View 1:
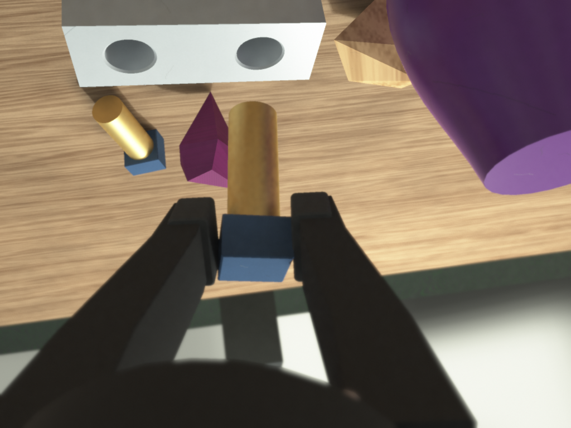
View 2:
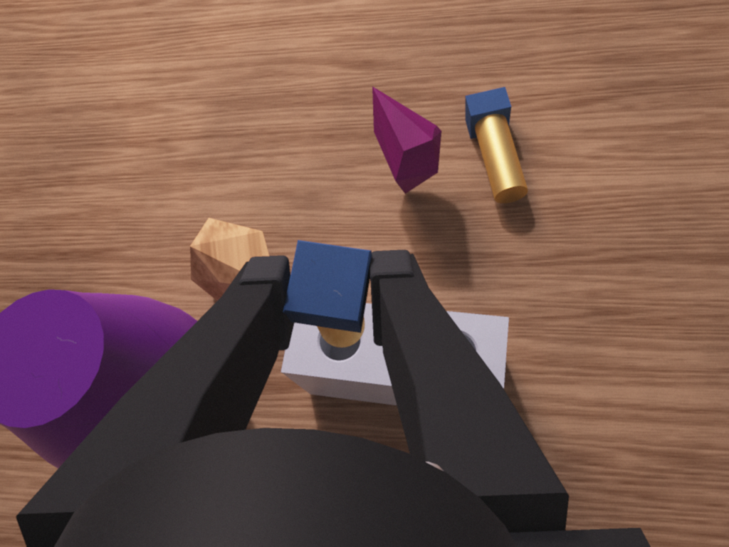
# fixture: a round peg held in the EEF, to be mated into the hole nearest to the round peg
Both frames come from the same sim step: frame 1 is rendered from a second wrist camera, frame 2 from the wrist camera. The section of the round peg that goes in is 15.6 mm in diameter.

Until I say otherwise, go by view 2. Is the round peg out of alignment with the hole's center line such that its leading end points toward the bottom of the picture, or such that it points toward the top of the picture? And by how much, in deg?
4 degrees up

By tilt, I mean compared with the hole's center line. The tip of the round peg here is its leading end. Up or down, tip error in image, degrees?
Up 4°

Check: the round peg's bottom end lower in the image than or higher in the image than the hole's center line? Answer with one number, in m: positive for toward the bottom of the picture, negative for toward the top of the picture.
0.0016

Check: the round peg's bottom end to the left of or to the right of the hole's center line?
Right

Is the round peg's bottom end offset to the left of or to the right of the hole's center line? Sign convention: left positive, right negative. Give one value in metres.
-0.0055

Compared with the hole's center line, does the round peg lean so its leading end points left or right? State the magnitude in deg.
7 degrees left

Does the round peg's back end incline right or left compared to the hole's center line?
Right
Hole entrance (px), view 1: (259, 54)
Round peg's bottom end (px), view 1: (252, 116)
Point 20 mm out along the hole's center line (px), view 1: (267, 103)
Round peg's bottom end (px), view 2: (341, 324)
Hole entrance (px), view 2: (339, 339)
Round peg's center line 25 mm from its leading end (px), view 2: (336, 306)
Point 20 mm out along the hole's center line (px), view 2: (329, 324)
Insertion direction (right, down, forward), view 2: [0.15, 0.36, 0.92]
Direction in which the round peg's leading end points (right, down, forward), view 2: [0.03, 0.29, 0.96]
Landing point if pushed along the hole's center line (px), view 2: (354, 343)
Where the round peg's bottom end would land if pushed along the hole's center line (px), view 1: (243, 52)

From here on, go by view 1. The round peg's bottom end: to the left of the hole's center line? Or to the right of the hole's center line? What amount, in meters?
0.0054 m left

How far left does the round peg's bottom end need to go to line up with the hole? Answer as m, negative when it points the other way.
-0.0054
